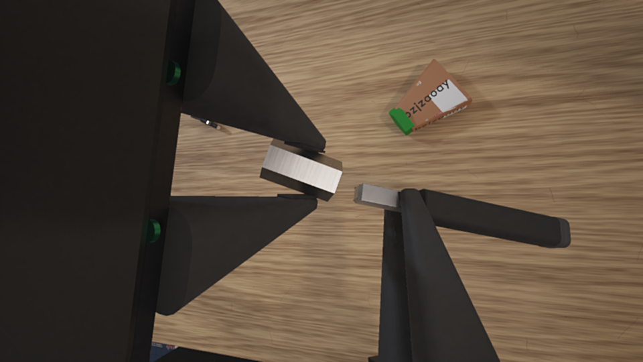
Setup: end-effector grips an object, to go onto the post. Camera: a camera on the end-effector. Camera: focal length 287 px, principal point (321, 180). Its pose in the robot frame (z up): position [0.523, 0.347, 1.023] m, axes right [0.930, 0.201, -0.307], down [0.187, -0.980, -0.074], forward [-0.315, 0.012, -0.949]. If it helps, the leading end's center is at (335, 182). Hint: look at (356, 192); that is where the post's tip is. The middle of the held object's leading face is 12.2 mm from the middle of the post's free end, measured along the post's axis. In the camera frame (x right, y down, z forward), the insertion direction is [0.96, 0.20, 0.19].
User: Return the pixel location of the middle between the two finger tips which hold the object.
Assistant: (315, 173)
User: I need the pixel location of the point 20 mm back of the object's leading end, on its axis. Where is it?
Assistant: (298, 168)
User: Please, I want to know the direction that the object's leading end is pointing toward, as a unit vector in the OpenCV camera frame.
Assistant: [0.93, 0.34, 0.14]
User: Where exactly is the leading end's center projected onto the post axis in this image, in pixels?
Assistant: (334, 188)
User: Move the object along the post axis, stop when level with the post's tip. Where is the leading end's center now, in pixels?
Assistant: (357, 186)
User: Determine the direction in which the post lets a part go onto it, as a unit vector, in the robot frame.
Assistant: [0.87, 0.00, -0.49]
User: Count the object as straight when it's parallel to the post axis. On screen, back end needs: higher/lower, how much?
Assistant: Lower, 8°
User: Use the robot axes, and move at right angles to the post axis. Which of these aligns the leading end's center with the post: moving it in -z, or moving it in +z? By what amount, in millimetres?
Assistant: 0.0 mm
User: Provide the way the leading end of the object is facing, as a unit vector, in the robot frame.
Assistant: [0.88, -0.14, -0.44]
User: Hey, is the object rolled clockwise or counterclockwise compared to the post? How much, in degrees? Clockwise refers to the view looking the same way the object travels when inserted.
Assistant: 17° clockwise
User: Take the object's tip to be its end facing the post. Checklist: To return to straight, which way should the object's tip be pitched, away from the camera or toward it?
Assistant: The tip should be pitched 3° away from the camera.
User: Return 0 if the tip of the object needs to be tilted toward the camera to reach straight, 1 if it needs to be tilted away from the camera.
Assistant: 1
